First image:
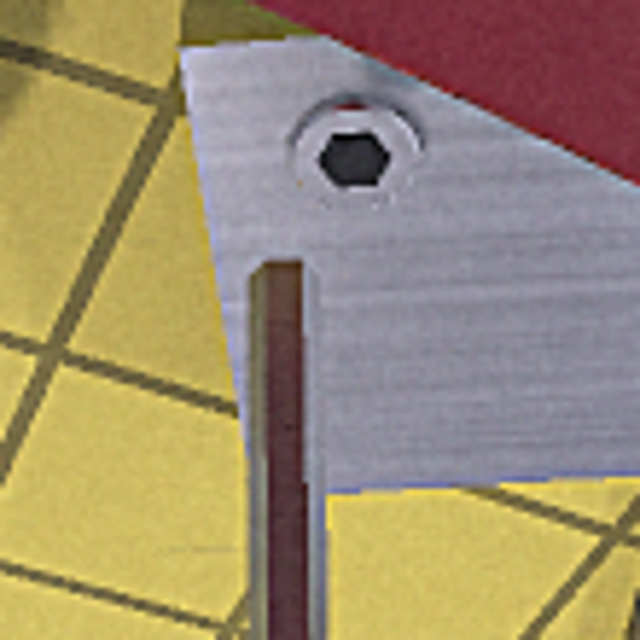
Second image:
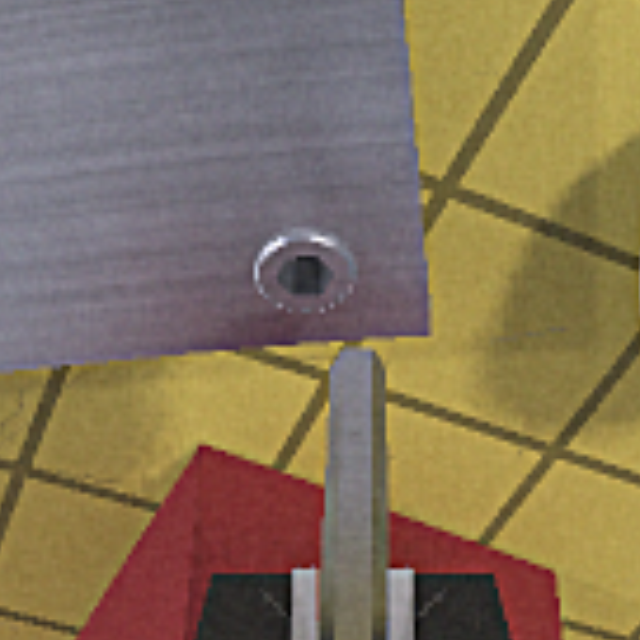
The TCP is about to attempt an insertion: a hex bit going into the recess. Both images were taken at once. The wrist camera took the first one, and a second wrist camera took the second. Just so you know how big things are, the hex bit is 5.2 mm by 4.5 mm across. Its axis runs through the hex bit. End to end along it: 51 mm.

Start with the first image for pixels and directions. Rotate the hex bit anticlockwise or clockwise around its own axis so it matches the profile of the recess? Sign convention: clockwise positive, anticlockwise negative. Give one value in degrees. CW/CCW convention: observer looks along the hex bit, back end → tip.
-6

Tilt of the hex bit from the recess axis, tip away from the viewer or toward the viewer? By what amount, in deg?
12° toward

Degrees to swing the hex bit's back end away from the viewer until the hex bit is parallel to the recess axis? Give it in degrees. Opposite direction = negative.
-12

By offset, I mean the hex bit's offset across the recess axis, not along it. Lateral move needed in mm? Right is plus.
5.3 mm

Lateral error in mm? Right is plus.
-5.3 mm
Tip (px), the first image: [283, 275]
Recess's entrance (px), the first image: [354, 160]
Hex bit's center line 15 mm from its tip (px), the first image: [286, 451]
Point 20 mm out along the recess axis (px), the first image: [361, 330]
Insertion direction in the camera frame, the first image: [0.00, -0.81, 0.59]
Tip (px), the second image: [358, 366]
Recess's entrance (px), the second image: [304, 276]
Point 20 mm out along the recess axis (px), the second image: [299, 418]
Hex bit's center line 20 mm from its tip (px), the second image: [356, 493]
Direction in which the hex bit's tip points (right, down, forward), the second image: [0.01, -0.67, 0.74]
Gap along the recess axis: 13.6 mm
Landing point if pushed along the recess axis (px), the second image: [358, 273]
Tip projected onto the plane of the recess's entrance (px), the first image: [284, 164]
